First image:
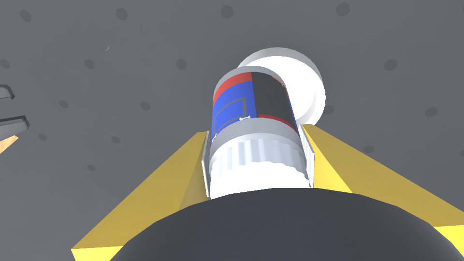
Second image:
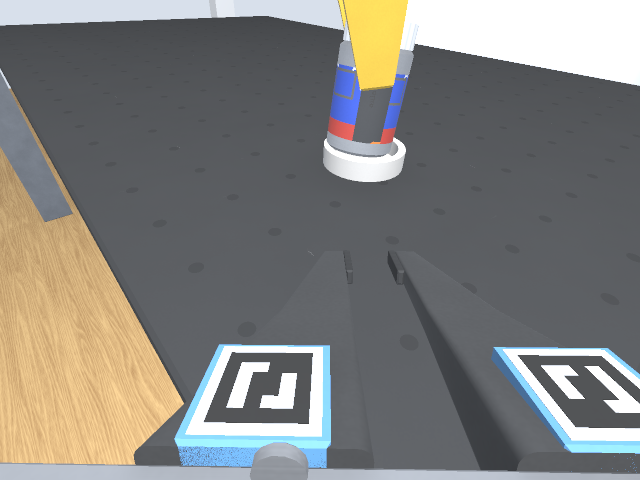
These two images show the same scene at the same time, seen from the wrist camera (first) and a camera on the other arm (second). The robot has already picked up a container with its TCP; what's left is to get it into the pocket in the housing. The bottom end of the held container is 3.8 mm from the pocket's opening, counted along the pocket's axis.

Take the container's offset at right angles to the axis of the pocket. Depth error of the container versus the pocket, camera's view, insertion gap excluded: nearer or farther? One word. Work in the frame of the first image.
nearer
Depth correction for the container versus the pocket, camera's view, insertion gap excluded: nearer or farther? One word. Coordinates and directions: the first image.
farther
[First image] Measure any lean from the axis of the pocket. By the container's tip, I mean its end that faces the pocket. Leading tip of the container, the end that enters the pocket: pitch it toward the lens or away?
Away
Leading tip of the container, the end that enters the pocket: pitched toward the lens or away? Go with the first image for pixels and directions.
Toward the lens
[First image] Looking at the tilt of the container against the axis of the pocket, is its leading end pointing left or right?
Left
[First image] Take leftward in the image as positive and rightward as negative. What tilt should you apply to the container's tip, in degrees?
-8°
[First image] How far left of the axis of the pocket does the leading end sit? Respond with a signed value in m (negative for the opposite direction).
0.0147
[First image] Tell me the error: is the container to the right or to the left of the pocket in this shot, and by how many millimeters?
To the left, 14.7 millimeters
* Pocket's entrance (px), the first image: (275,102)
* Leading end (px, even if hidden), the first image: (250,96)
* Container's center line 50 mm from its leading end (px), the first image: (256,160)
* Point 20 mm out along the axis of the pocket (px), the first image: (274,121)
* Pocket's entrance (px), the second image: (364,145)
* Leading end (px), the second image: (357,147)
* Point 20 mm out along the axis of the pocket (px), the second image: (368,115)
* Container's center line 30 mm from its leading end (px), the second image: (367,98)
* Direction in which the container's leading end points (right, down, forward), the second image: [-0.13, 0.85, 0.51]
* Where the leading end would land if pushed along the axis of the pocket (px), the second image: (357,153)
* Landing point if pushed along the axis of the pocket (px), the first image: (250,93)
